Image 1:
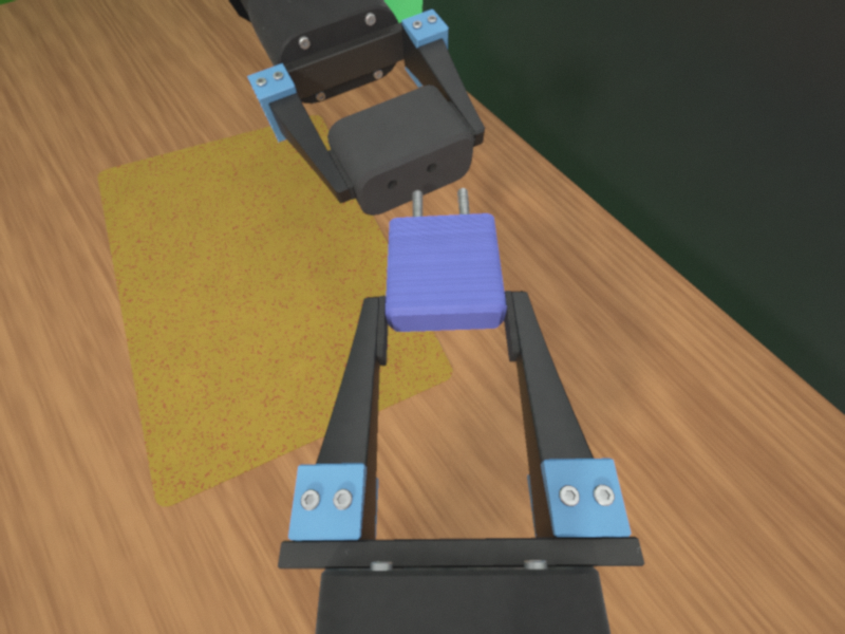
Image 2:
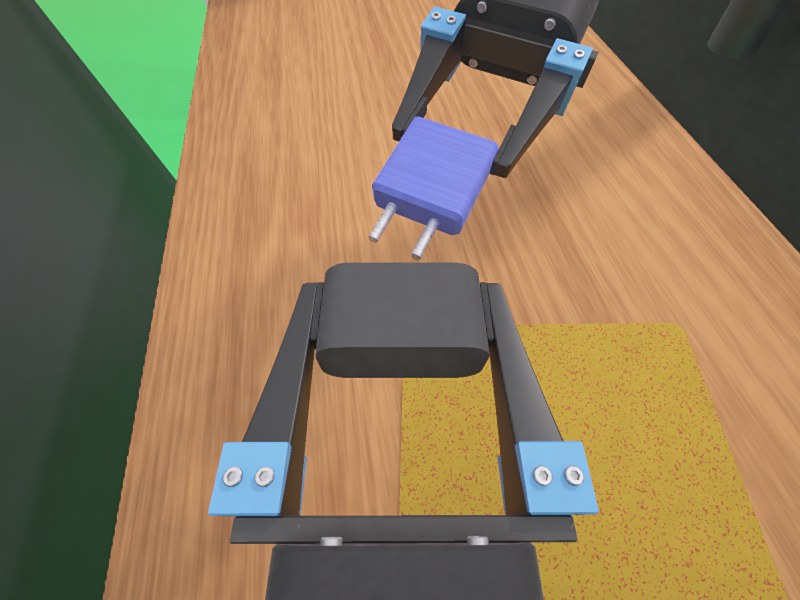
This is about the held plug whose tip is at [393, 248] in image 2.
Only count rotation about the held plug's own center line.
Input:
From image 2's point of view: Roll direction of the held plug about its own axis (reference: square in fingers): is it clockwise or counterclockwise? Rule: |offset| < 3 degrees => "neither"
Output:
neither

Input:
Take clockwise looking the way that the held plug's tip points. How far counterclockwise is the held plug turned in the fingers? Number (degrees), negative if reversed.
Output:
0
